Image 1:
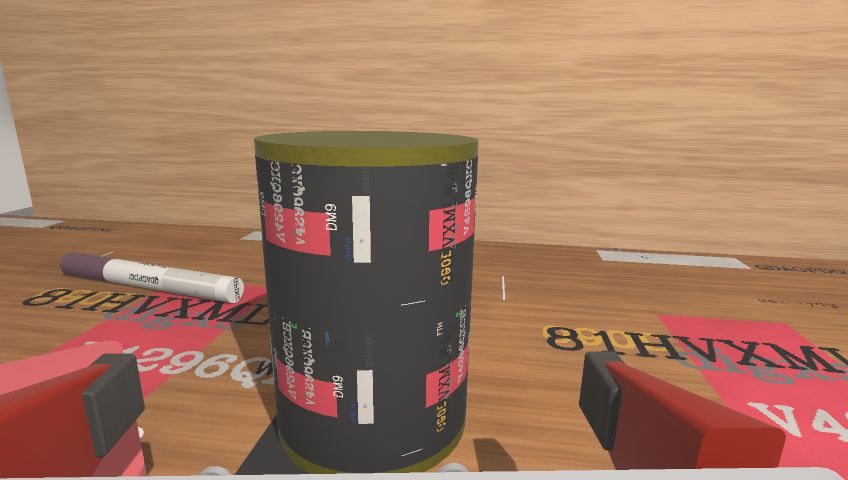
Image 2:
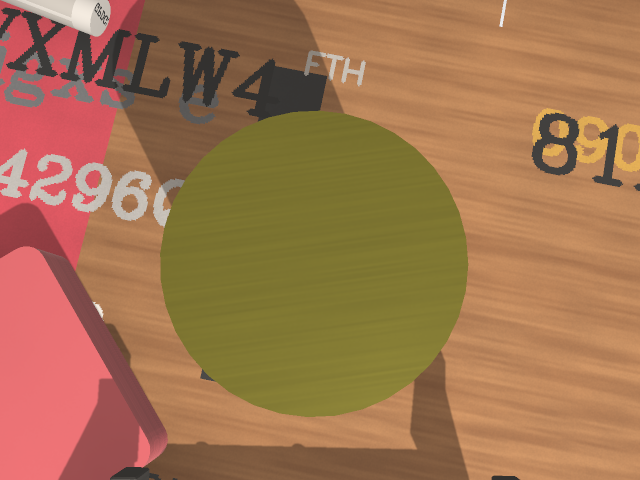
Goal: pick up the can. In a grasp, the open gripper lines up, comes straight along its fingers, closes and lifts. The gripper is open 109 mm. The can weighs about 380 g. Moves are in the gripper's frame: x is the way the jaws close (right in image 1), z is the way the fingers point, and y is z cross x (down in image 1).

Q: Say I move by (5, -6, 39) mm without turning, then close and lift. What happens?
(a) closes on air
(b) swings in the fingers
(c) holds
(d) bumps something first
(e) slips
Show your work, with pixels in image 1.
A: Open fingertips: (221, 297) and (556, 297)
Their height above the table: 61 mm
Way in: clear.
The fingers overlap it by 15 mm from their tips.
They meet a corner or a slope.
That's too steep for friction to hold.
Answer: e
